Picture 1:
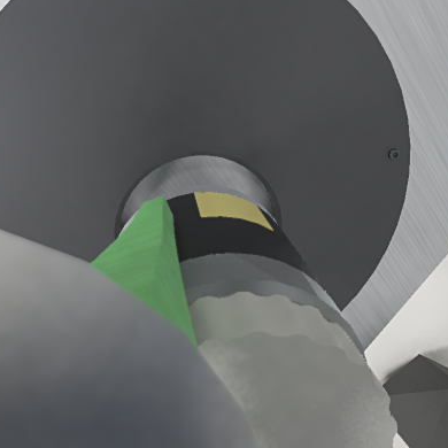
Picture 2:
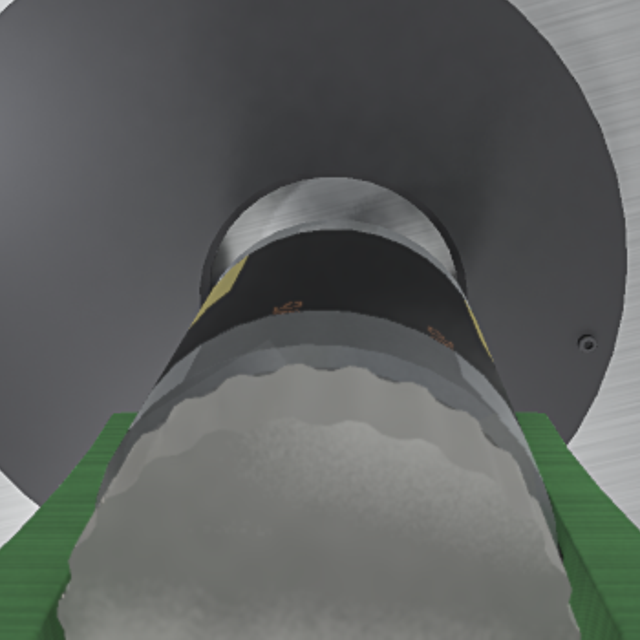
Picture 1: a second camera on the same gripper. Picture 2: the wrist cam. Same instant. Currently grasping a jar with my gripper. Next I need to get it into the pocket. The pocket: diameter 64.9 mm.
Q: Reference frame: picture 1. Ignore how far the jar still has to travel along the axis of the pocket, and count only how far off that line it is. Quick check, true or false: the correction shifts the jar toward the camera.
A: True
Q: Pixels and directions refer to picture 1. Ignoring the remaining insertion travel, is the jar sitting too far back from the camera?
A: Yes.
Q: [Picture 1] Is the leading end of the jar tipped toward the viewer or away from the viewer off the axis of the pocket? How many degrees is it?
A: away, 1 deg
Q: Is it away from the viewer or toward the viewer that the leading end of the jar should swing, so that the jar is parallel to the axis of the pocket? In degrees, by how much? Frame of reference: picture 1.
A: toward, 1 deg
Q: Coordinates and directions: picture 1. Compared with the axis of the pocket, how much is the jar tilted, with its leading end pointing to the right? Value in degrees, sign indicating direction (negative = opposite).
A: 0
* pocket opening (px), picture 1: (200, 233)
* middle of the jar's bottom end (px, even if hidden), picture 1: (200, 265)
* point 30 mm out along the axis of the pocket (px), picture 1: (210, 271)
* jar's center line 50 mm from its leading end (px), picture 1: (222, 365)
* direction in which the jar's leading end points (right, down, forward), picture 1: [-0.12, -0.27, 0.96]
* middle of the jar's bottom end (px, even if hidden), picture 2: (337, 350)
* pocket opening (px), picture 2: (332, 301)
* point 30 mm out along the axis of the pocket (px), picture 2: (330, 354)
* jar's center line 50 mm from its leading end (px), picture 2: (326, 496)
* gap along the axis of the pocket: 21.4 mm
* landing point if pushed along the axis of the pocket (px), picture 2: (338, 313)
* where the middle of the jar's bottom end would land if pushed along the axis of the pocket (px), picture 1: (194, 238)
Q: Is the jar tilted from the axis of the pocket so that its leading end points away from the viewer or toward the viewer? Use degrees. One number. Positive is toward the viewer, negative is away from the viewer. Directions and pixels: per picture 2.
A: 0
